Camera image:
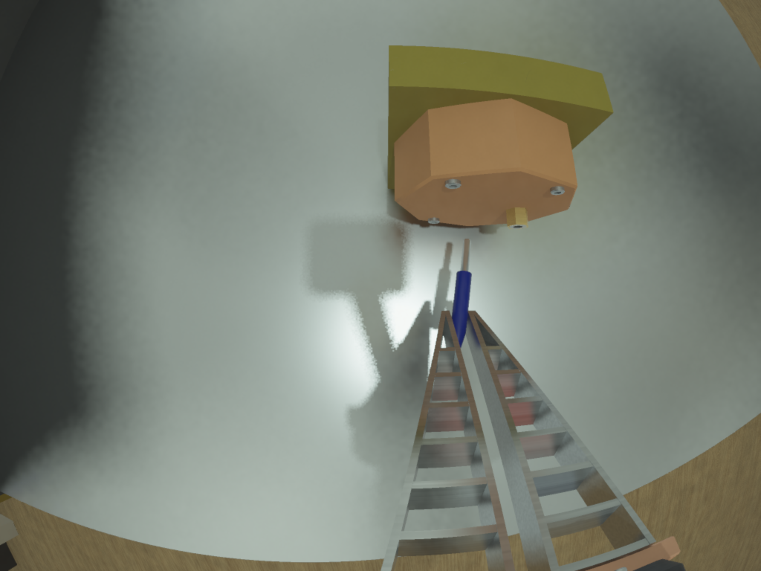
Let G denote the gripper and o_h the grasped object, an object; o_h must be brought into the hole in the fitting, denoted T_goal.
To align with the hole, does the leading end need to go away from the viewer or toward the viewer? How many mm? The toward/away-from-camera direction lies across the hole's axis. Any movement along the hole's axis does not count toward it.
toward, 2 mm
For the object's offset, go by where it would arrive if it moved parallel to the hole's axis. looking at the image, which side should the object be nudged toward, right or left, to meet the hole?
right
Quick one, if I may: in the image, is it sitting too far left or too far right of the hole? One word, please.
left
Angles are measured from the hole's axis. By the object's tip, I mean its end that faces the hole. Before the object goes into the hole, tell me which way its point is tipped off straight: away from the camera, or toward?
Away
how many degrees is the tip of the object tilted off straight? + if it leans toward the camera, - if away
-17°
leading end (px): (467,239)
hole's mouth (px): (517,226)
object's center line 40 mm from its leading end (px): (459,318)
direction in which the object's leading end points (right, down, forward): [0.17, -0.93, 0.32]
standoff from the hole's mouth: 5 mm
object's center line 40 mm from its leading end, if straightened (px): (468,321)
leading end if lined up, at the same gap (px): (518,237)
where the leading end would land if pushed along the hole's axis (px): (466,229)
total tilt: 18°
